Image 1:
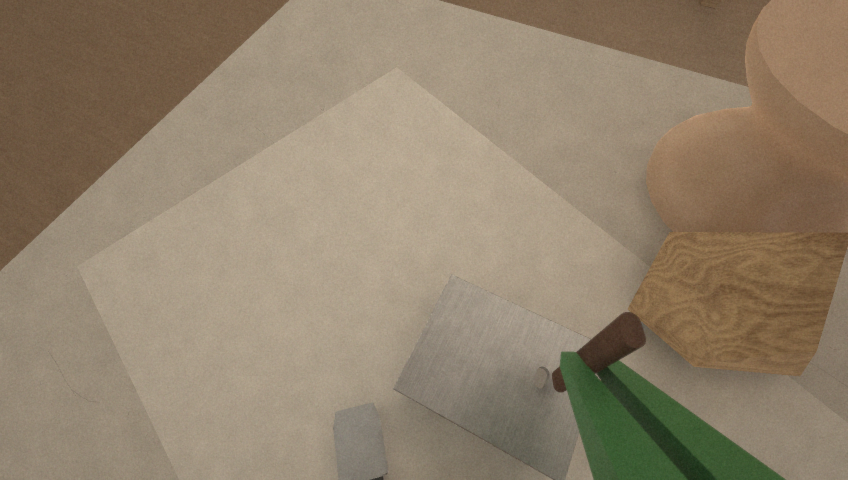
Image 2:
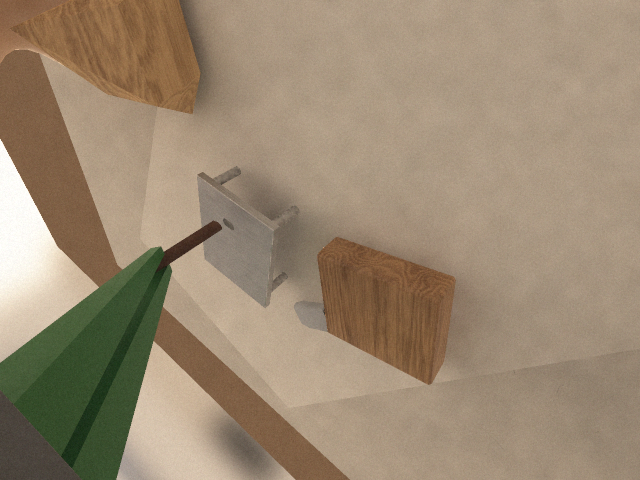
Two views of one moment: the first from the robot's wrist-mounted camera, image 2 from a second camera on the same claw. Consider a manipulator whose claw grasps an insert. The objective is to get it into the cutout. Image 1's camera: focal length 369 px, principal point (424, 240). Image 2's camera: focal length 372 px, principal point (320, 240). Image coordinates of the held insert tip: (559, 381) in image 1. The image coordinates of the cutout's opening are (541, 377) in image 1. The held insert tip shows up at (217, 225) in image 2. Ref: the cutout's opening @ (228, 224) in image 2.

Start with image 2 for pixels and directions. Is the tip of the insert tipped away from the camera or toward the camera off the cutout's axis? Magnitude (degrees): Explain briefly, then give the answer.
If it were straight, the insert would be seen about 63° from end-on
It's seen about 68° from end-on
Its tail end leans 68 - 63 = 5° away from the camera, so its tip points toward the camera
Answer: Toward, 5°

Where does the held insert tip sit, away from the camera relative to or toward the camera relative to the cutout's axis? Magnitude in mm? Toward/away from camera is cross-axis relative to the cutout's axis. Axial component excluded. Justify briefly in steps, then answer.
Image 2: tip at (217, 225), cutout at (228, 224)
Image 1: tip at (559, 381), cutout at (541, 377)
Let g be the gap along the axis, d the offset away from image 2's camera, and s the offset downward in image 2
s ≈ -2.8 mm
In image 2 it looks 4.8 mm out along the axis: 0.88 g + 0.47 d = 4.8
In image 1 it looks 3.4 mm across the axis (down is positive): -0.99 d + 0.11 s = 3.4
Solving: g = 7.5 mm, d = -3.7 mm
Answer: Toward, 3.7 mm

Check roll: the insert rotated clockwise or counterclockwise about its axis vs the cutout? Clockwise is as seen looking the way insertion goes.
Counterclockwise
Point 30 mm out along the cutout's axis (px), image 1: (565, 367)
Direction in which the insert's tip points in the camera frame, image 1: [0.07, 0.50, 0.86]
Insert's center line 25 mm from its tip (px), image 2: (174, 252)
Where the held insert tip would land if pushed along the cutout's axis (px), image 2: (228, 218)
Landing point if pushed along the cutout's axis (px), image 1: (553, 383)

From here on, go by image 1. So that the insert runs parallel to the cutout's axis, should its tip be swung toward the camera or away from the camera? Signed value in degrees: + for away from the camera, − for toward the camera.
-1
